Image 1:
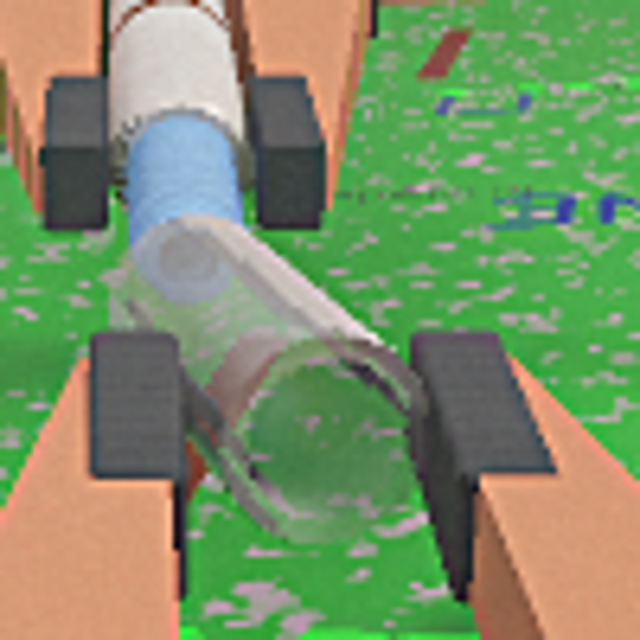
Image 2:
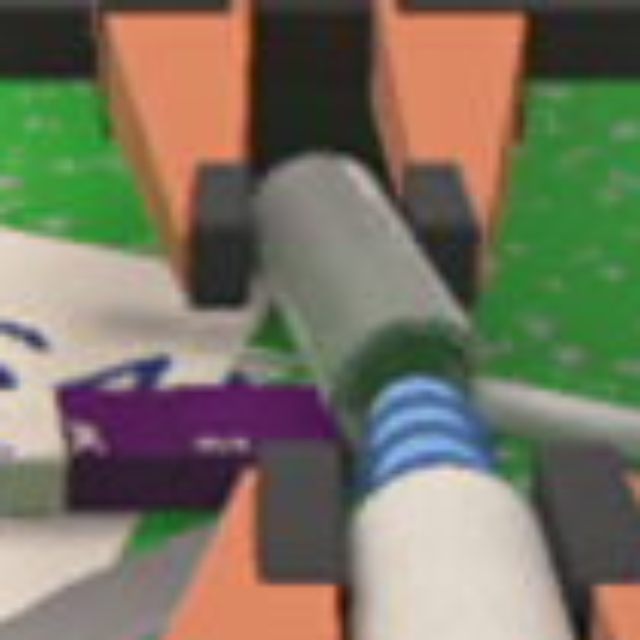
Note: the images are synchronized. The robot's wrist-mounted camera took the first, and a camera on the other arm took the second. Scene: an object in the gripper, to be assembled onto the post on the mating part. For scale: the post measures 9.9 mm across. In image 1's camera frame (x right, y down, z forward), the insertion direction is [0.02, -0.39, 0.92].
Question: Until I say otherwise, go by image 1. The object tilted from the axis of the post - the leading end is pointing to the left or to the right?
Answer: left

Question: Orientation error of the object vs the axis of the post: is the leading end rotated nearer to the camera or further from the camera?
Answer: further

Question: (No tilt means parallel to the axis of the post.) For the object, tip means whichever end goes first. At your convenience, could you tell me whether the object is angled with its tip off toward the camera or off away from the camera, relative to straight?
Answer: Away
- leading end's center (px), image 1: (191, 298)
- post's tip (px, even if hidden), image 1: (188, 260)
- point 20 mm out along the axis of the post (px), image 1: (197, 363)
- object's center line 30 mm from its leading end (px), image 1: (308, 420)
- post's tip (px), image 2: (418, 426)
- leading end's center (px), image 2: (412, 390)
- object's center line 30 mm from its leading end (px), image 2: (324, 237)
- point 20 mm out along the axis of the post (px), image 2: (402, 336)
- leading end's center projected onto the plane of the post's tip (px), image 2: (418, 427)
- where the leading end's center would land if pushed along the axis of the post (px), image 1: (188, 261)
